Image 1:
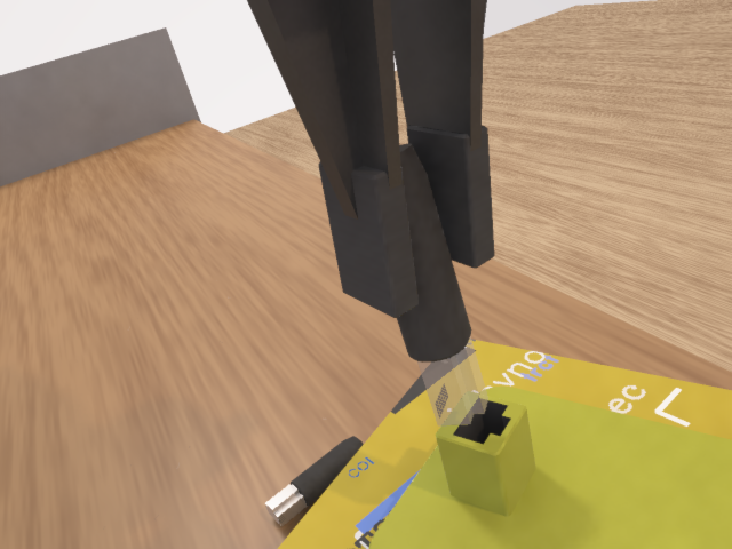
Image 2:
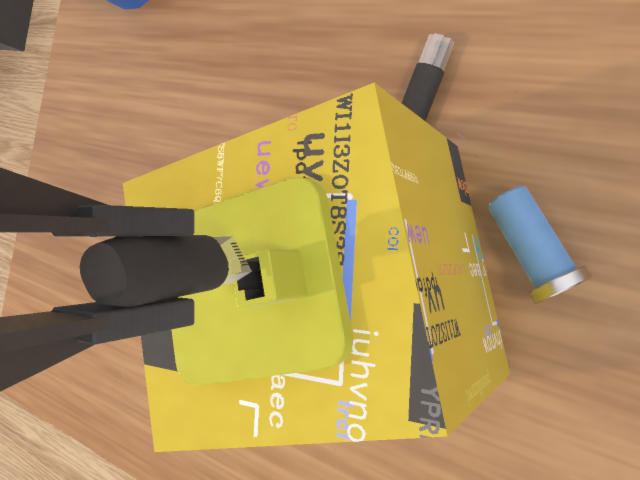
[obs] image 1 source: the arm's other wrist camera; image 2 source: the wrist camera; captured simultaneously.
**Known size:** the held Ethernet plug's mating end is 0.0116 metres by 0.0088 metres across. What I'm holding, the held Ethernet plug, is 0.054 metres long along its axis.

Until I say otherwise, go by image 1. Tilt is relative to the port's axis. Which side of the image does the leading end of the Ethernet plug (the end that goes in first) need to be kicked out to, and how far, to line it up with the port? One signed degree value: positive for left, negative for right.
4°
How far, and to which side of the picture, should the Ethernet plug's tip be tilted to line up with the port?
4° to the left
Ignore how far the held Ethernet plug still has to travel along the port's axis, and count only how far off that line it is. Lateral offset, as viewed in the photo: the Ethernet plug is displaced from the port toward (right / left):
Left
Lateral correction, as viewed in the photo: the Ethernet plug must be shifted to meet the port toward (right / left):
Right
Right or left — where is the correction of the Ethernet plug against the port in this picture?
Right
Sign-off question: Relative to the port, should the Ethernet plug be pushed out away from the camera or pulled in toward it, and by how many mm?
Out away from the camera, 4 mm
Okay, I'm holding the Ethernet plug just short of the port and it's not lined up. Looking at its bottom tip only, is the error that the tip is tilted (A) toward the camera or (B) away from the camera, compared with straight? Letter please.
A
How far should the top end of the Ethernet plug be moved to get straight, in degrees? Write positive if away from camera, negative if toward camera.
-10°
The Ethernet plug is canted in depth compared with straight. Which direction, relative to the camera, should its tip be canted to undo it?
Away from the camera
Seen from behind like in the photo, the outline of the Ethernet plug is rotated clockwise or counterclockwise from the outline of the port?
counterclockwise
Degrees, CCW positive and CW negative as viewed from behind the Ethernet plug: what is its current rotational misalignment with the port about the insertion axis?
18°
